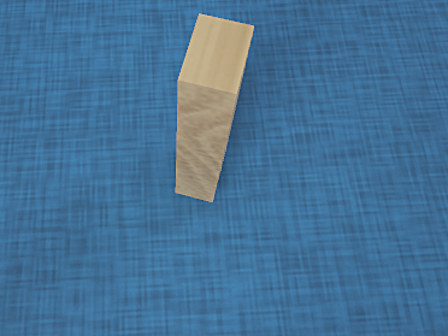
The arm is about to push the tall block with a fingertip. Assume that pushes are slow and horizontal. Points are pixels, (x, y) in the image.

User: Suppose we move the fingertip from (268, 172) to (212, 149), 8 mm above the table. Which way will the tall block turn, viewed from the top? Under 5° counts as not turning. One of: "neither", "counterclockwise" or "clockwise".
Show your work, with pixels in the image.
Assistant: In the image, it goes mostly left.
The center of mass is at (207, 125). Projected to the push's height, it's at (201, 165).
The push's line passes above the center of mass.
Pushing left, above the center of mass, turns it counterclockwise.
Answer: counterclockwise
